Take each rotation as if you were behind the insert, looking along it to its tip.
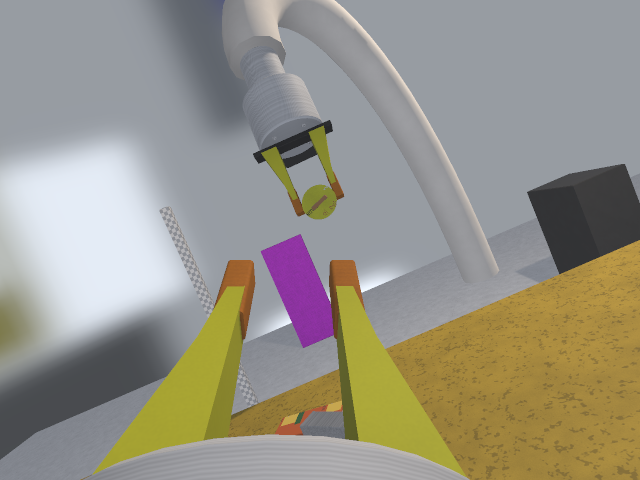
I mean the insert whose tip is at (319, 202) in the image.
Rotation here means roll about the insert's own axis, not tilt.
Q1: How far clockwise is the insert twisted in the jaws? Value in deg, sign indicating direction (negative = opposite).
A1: 20.4

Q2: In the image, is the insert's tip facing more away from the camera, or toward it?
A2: toward
